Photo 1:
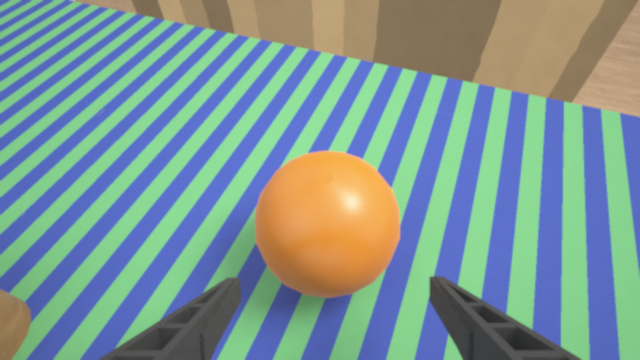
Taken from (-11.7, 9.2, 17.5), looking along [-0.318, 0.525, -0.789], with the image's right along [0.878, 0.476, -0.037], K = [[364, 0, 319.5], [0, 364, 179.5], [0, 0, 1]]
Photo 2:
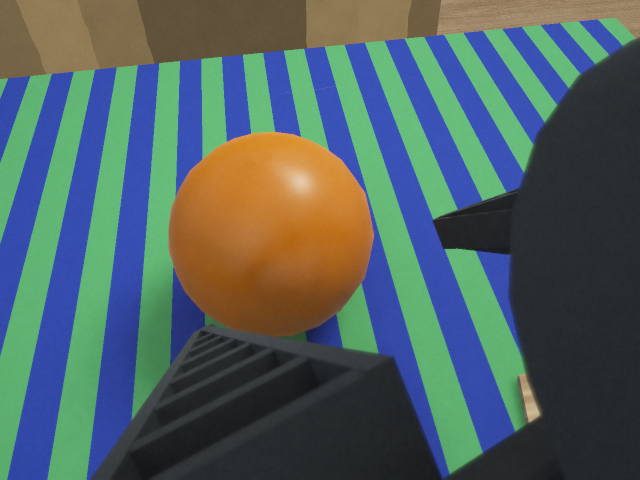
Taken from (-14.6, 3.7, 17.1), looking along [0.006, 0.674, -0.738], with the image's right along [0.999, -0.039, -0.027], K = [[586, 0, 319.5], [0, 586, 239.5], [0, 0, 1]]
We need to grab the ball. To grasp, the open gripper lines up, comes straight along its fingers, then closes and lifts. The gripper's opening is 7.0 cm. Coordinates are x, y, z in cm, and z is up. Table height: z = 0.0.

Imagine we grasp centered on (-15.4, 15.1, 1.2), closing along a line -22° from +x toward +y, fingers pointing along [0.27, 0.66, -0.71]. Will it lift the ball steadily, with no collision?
No
